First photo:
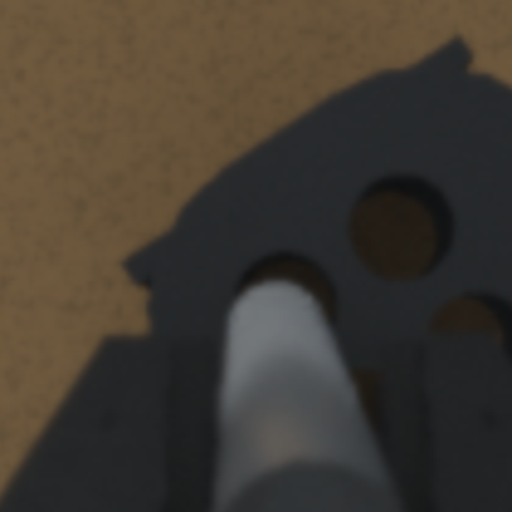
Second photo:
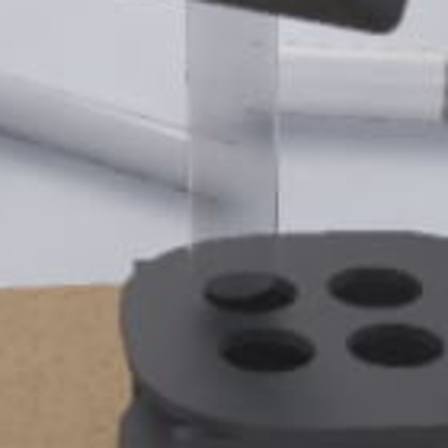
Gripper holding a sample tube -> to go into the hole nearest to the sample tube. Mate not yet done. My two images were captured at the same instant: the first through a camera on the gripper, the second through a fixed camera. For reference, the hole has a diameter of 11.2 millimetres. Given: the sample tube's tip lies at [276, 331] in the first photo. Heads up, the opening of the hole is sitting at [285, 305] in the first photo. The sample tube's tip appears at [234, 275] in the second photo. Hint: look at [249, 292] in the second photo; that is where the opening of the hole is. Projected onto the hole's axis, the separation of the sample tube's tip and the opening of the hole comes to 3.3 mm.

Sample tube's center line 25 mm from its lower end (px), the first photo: [284, 377]
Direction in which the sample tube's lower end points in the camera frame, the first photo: [-0.02, -0.20, 0.98]
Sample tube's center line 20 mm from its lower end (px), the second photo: [232, 134]
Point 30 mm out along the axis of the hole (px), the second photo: [257, 60]
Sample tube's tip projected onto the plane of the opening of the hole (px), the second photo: [233, 299]
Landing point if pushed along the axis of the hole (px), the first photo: [277, 331]

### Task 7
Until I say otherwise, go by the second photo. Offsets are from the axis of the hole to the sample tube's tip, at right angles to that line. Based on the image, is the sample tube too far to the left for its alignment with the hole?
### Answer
Yes

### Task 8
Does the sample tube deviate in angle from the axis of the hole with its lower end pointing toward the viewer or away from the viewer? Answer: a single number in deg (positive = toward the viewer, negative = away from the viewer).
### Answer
-9

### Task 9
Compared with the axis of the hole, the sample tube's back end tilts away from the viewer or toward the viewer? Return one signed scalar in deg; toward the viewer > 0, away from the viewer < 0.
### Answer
9

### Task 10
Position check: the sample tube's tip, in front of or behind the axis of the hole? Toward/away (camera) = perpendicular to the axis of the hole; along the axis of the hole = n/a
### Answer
In front

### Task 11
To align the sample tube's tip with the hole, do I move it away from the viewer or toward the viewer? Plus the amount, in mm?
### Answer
2.1 mm away

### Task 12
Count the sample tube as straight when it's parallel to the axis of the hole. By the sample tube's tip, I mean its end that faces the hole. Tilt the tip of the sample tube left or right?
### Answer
Left

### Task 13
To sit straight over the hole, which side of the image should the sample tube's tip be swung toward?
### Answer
Left
